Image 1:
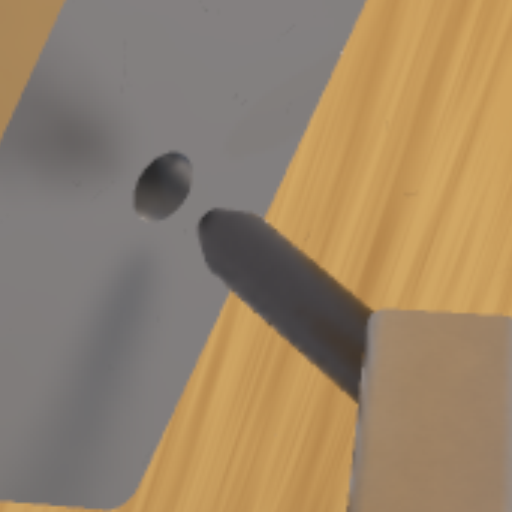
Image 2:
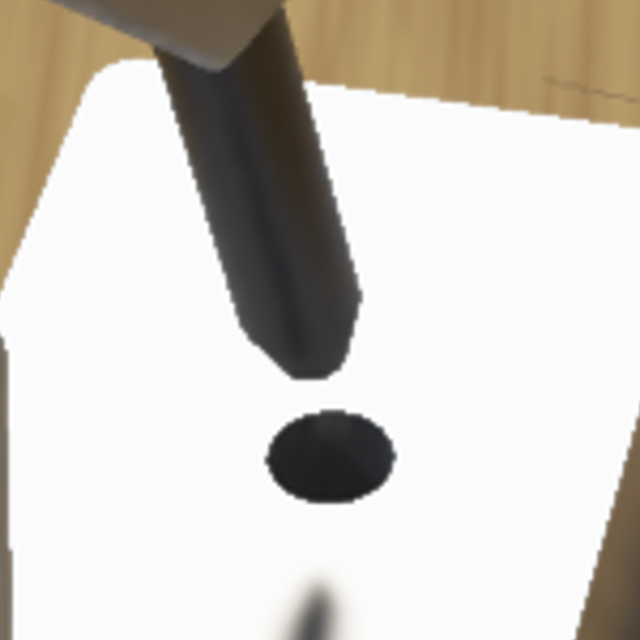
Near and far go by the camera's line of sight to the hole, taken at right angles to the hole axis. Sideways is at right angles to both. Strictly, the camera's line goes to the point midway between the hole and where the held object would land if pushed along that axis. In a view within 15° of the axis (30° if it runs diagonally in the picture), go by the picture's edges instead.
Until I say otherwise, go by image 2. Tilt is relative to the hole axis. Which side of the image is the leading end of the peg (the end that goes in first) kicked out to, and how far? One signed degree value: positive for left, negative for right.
-9°
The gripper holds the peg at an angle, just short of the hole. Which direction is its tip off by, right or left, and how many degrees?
Right, 9 degrees
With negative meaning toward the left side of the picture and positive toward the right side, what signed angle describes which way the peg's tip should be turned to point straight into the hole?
-9°
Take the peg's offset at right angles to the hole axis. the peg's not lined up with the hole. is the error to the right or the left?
to the left
